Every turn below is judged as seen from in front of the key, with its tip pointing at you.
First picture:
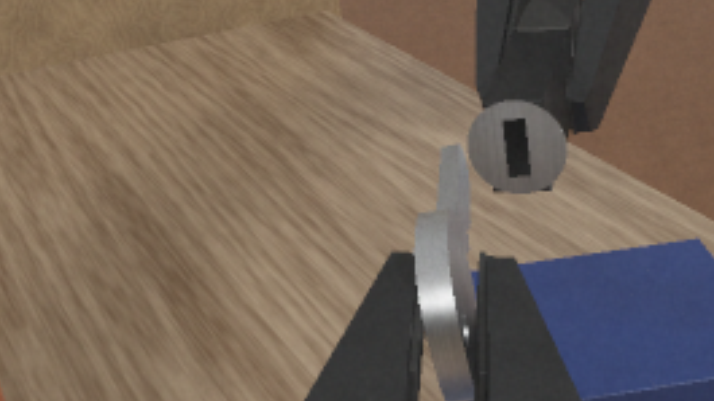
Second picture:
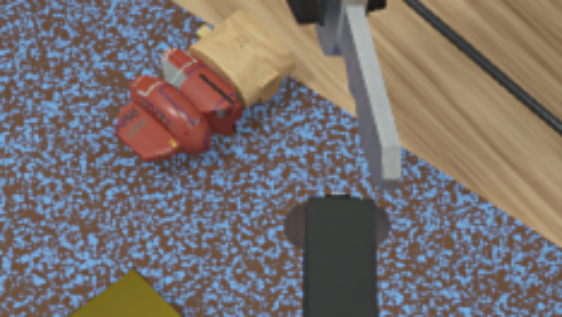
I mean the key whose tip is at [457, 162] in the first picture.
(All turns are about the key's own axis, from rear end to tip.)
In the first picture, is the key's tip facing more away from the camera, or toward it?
Away
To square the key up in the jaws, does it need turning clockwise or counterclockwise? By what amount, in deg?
Counterclockwise, 14 degrees
